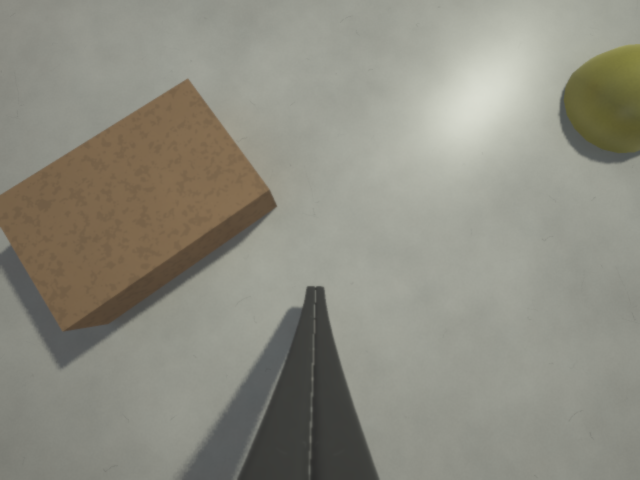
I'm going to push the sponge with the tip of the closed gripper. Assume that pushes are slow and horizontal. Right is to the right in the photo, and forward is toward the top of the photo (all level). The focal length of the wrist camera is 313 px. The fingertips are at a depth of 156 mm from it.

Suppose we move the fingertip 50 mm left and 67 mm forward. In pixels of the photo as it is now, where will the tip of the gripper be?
(221, 161)

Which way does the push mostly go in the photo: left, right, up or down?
up

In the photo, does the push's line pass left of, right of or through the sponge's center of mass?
Right of it

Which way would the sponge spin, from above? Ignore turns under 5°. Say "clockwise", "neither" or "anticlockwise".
anticlockwise

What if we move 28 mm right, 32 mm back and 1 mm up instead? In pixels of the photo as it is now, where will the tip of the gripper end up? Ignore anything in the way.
(374, 357)
